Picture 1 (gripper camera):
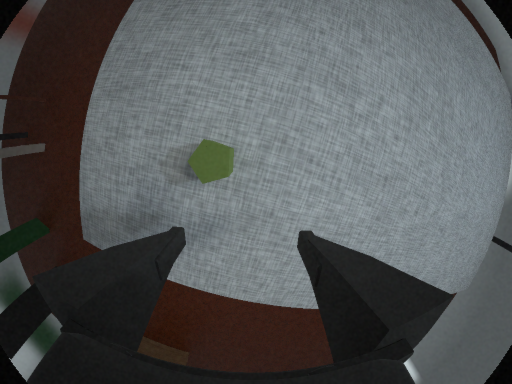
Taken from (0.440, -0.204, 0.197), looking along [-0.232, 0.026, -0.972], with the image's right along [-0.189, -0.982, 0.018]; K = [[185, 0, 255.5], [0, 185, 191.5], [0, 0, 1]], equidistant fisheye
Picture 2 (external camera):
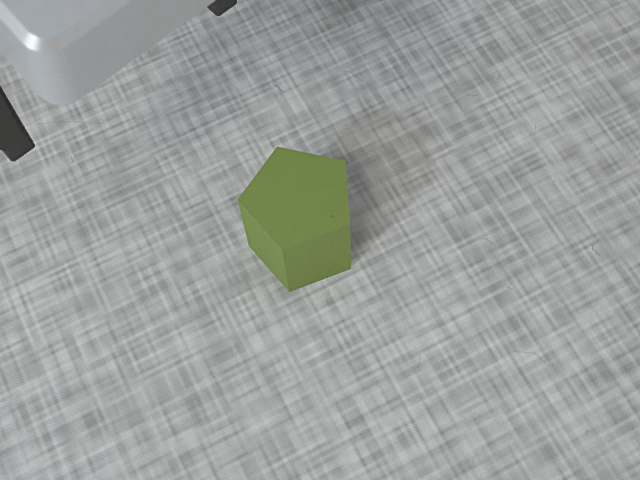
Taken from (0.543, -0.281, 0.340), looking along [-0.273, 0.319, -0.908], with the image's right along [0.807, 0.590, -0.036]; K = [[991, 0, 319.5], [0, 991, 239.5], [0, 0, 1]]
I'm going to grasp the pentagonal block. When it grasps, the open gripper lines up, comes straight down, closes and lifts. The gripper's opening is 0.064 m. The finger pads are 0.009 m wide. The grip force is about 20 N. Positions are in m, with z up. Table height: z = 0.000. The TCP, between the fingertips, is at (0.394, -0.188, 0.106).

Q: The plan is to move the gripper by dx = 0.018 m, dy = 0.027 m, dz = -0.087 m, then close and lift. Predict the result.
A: A finger catches its edge, and pushes it aside.

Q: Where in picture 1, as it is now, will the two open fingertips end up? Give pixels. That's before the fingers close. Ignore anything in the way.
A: (185, 184) and (248, 186)

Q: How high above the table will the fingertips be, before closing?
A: 0.019 m
